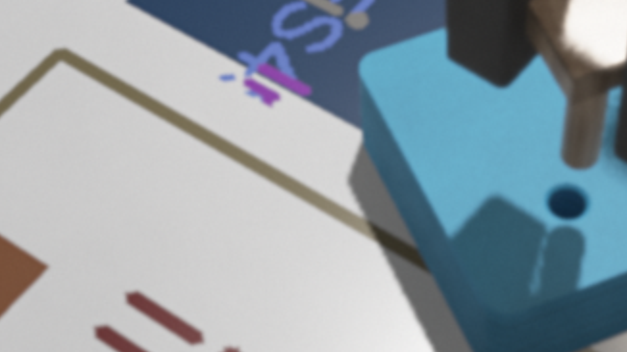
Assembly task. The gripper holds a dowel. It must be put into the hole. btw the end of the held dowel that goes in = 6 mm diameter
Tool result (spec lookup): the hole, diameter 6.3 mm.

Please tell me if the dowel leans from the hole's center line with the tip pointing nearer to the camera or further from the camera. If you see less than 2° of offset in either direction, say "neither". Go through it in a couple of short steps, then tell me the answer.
If it were straight, the dowel would be seen about 37° from end-on
It's seen about 32° from end-on
Its top leans 37 - 32 = 5° nearer to the camera, so its tip points further from the camera
=> Further
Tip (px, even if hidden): (579, 155)
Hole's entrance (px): (567, 202)
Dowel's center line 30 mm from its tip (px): (595, 40)
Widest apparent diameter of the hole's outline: 40 px
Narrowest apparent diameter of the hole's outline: 32 px
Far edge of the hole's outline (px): (569, 186)
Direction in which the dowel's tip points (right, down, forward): [0.06, 0.54, 0.84]
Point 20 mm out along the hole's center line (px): (577, 124)
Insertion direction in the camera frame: [0.04, 0.62, 0.78]

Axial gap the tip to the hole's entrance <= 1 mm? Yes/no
No
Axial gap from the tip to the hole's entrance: 13.3 mm
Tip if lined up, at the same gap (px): (574, 151)
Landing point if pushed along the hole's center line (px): (572, 205)
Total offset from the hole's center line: 1.0 mm
